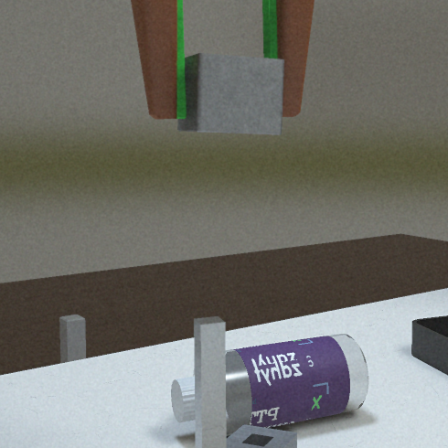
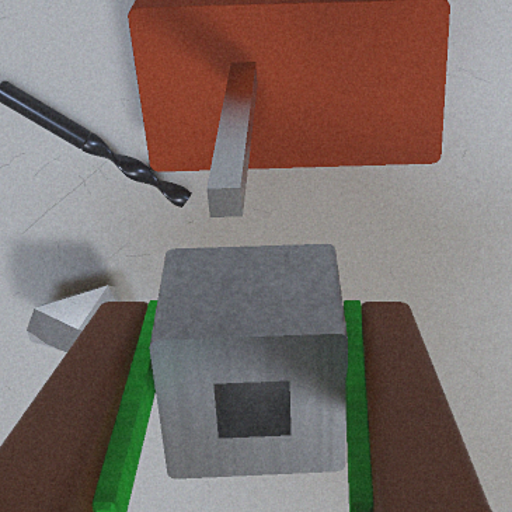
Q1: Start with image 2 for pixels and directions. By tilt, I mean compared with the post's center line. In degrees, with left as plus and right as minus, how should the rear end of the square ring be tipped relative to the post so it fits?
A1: +2.2°
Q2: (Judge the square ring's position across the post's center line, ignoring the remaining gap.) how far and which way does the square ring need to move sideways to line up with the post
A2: 6.7 mm left
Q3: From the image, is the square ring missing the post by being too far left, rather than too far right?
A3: No
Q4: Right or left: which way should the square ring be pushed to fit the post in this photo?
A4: It should be pushed to the left.
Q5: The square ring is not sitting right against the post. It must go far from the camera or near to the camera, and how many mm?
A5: Far from the camera, by 10.7 mm.
